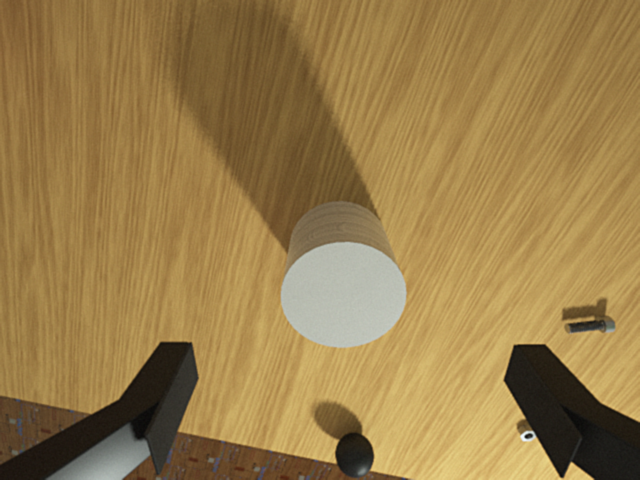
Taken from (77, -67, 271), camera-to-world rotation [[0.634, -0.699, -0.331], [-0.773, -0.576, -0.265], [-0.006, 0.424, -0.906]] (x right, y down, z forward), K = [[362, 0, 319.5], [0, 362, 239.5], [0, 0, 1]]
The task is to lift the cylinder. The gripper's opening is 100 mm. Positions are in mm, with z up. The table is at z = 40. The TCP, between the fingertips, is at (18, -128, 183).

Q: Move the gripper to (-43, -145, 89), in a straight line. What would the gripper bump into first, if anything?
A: The cylinder

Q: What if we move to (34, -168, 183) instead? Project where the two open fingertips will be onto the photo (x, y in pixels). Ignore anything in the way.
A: (320, 390) and (619, 392)

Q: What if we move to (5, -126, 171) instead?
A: (180, 355) and (459, 357)

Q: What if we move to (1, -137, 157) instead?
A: (211, 349) and (458, 351)

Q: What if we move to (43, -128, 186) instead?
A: (236, 319) and (581, 321)
